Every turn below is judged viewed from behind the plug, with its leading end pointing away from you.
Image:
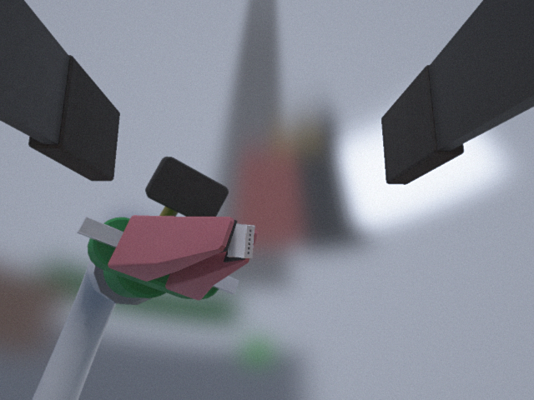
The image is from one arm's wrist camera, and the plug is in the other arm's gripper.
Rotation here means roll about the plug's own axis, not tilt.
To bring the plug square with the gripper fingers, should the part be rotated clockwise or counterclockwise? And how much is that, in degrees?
counterclockwise, 19°
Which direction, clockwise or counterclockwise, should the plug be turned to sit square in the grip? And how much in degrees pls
counterclockwise, 19°
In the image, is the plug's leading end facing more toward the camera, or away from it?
toward
